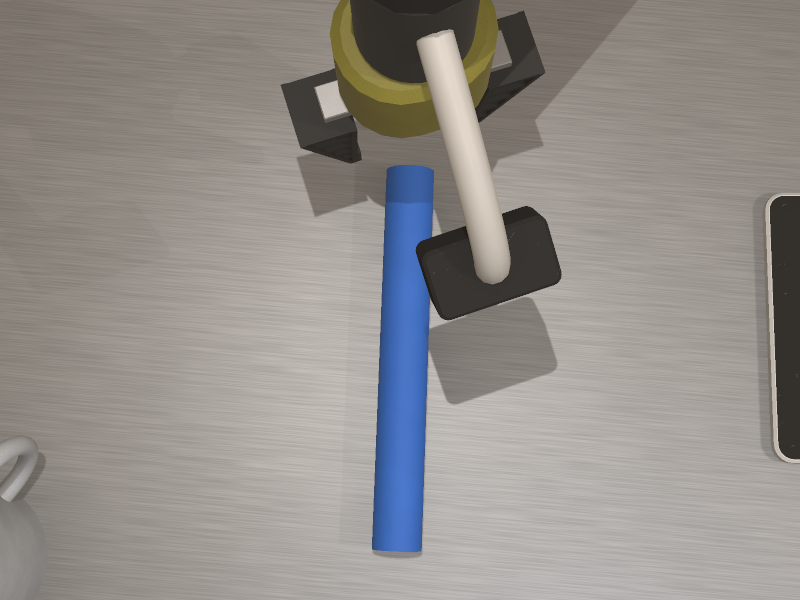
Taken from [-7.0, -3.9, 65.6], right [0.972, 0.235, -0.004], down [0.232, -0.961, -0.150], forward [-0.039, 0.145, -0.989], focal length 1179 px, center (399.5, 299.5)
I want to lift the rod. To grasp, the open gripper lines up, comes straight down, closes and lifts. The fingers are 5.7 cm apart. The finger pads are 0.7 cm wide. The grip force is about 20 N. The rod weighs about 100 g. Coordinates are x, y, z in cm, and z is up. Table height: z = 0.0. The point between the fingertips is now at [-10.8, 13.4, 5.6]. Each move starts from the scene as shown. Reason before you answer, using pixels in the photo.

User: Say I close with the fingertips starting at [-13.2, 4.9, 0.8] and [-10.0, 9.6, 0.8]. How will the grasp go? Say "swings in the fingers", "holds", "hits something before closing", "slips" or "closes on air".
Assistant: Open fingertips: [333, 295] and [408, 227]
Their height above the table: 0.8 cm
Way in: a finger hits the rod at [408, 215].
Answer: hits something before closing

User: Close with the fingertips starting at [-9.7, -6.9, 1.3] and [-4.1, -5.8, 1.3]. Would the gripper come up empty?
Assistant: Open fingertips: [343, 520] and [449, 525]
Their height above the table: 1.3 cm
Way in: clear.
The fingers overlap it by 1.4 cm from their tips.
Width at the pads: 2.6 cm
Once gripped, the pads press on it head-on.
Weight: about 100 g
Center of mass: [403, 356], 9.0 cm horizontally from the middle of where it's gripped
The pads can hold that.
Answer: No.

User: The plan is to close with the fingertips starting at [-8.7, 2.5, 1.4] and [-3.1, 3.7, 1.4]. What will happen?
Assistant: Open fingertips: [401, 356] and [506, 357]
Their height above the table: 1.4 cm
Way in: a finger hits the rod at [401, 359].
Answer: A finger hits the rod on the way in.

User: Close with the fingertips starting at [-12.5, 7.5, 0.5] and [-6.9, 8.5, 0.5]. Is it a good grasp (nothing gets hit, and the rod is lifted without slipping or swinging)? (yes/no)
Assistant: Open fingertips: [357, 255] and [458, 260]
Their height above the table: 0.5 cm
Way in: clear.
The fingers overlap it by 2.1 cm from their tips.
Width at the pads: 2.6 cm
Once gripped, the pads press on it head-on.
Weight: about 100 g
Center of mass: [403, 356], 5.6 cm horizontally from the middle of where it's gripped
The pads can hold that.
Answer: yes
